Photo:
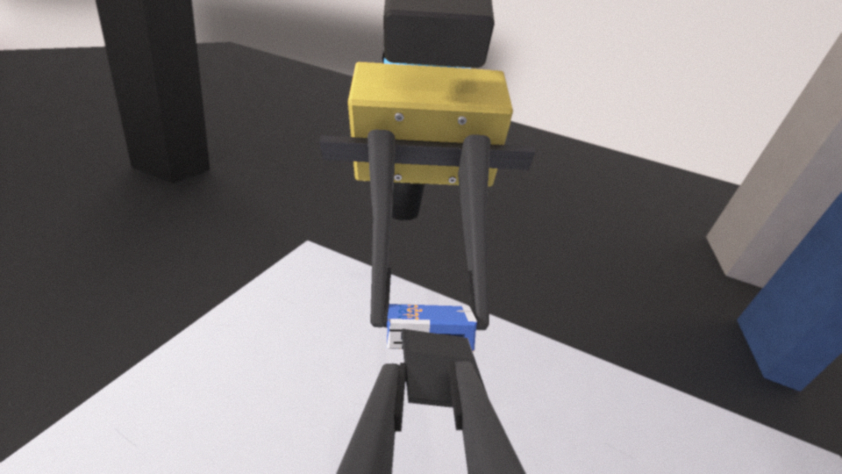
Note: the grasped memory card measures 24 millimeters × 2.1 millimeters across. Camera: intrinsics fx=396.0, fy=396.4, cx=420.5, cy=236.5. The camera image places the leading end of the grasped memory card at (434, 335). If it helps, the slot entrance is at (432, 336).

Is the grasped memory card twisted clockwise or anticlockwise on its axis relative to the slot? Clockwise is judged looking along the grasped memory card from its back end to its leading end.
Clockwise
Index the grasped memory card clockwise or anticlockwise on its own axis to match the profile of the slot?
Anticlockwise
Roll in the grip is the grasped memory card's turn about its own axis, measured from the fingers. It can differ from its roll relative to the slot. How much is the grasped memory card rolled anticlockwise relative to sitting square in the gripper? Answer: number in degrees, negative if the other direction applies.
-16
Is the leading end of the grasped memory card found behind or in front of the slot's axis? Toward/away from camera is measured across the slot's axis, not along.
In front
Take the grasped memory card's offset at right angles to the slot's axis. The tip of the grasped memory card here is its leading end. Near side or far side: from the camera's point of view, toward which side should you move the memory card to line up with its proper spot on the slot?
Far side
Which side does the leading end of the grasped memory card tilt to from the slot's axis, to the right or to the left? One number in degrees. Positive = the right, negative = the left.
-1
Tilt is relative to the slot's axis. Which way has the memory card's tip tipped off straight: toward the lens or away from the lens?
Toward the lens, by 14°.
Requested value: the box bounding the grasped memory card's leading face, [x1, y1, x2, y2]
[401, 328, 467, 342]
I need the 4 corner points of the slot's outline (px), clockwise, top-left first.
(400, 332), (465, 334), (464, 340), (400, 339)
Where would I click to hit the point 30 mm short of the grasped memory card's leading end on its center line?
(449, 399)
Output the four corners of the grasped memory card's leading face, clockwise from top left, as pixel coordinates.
(402, 328), (467, 337), (466, 342), (401, 333)
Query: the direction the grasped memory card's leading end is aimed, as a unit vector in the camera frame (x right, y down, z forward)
[-0.10, -0.38, 0.92]
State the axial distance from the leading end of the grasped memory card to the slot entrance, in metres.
0.0110 m
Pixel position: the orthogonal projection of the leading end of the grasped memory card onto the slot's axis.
(435, 349)
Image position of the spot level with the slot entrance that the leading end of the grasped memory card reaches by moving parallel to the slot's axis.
(432, 323)
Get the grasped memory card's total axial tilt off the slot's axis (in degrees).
14°
